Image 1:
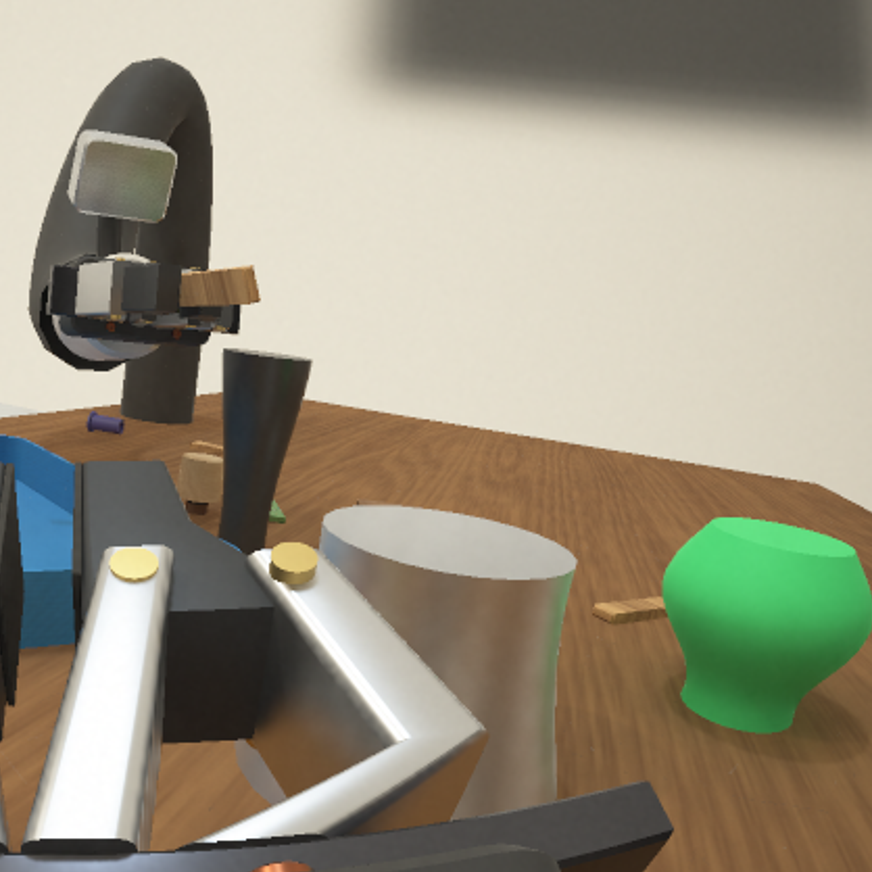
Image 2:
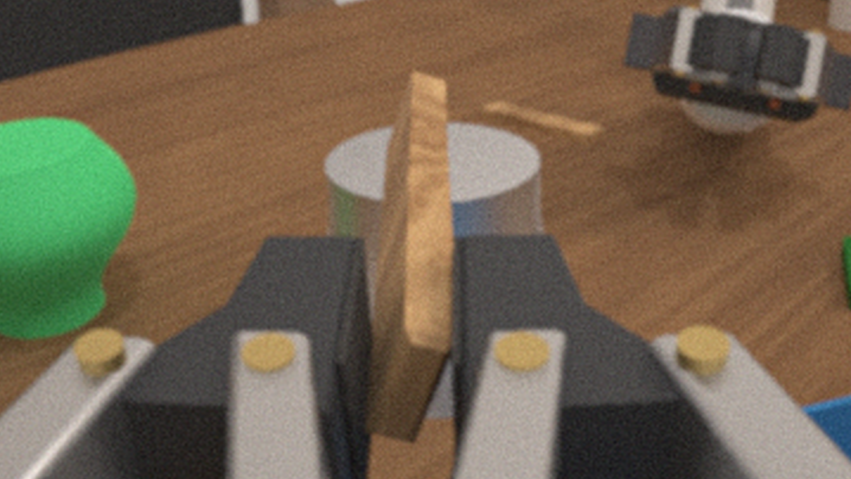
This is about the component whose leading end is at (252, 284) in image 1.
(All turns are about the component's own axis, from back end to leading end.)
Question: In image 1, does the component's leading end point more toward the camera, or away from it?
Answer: toward

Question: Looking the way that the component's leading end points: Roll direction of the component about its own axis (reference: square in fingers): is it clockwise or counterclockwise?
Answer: clockwise

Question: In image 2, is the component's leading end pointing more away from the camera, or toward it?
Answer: away

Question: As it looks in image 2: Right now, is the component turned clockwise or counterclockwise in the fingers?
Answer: clockwise

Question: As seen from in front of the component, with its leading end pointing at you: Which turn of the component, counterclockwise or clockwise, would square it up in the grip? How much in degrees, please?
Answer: clockwise, 20°
